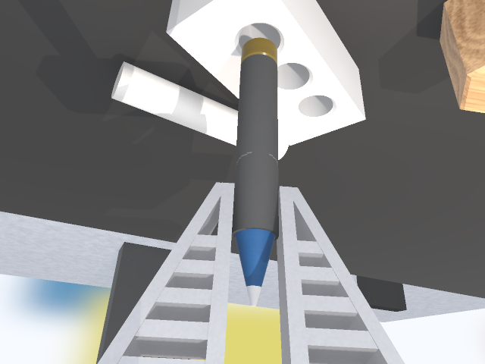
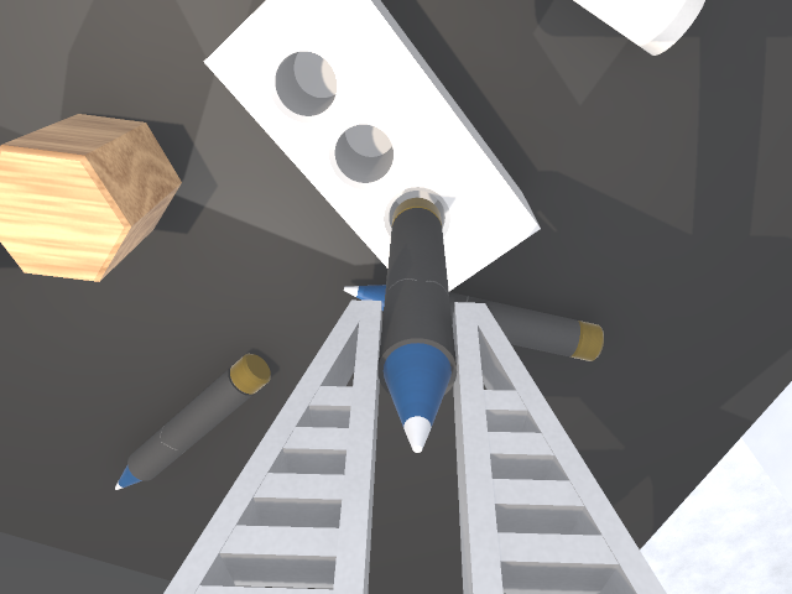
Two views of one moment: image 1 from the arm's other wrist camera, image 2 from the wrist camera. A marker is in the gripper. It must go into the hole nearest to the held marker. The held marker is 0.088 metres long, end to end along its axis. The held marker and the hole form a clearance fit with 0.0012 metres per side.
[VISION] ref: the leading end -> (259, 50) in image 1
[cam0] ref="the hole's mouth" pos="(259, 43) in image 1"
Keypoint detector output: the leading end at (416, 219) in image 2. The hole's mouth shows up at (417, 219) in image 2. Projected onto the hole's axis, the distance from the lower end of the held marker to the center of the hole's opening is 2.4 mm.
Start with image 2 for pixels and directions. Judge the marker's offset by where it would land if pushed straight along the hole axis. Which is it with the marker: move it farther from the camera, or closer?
Move it farther from the camera, 0.8 mm.
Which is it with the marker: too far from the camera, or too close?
Too close to the camera, 0.8 mm.
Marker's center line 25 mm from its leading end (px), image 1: (258, 105)
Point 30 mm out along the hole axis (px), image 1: (257, 109)
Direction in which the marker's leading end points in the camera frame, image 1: [0.04, -0.88, 0.47]
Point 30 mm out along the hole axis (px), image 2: (417, 266)
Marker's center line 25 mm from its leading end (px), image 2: (416, 258)
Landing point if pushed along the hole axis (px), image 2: (416, 216)
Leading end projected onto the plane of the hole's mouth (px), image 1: (259, 45)
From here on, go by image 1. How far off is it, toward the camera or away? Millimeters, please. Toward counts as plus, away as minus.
-0.8 mm
